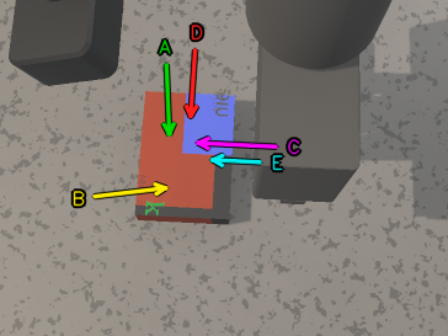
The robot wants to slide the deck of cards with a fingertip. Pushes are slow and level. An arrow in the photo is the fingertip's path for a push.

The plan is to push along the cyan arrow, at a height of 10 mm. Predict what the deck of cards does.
It slides along with almost no turn.
